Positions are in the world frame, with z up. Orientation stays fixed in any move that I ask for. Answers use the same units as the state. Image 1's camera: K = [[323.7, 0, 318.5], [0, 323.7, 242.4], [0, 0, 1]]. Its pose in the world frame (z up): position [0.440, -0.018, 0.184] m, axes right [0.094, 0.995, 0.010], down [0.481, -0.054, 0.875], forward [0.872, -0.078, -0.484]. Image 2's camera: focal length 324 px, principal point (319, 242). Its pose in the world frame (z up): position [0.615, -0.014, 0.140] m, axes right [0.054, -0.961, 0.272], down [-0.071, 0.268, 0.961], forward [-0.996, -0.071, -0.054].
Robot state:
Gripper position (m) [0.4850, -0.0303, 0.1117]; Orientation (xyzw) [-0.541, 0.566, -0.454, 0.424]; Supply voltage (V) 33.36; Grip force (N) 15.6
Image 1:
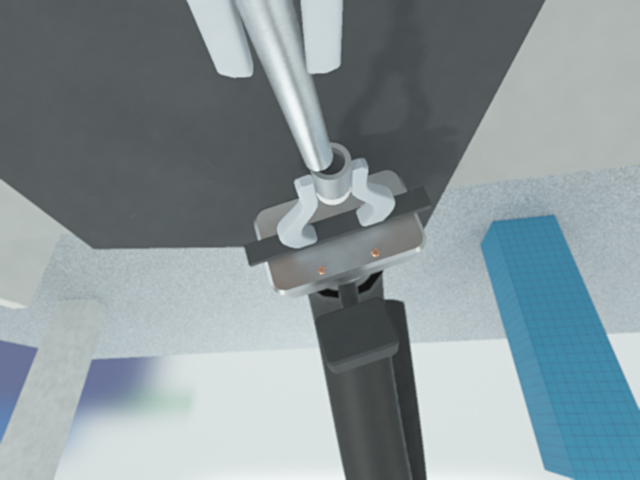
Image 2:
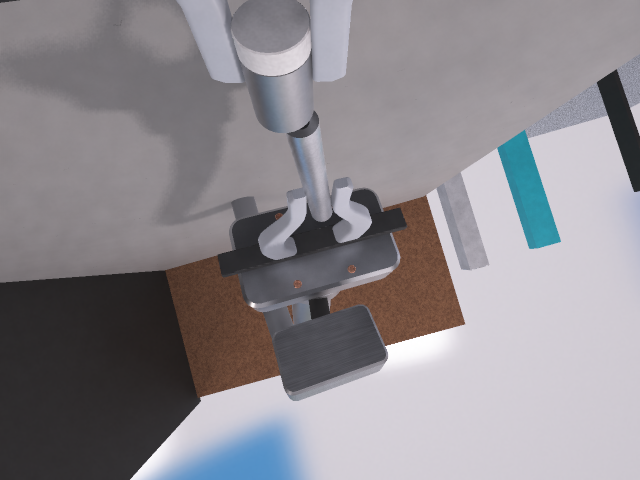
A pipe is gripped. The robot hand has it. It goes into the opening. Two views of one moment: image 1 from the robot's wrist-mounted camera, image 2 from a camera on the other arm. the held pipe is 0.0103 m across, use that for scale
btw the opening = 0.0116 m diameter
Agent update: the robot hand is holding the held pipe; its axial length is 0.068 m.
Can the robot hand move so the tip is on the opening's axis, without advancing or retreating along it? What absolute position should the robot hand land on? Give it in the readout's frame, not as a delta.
[0.4847, -0.0265, 0.1103]
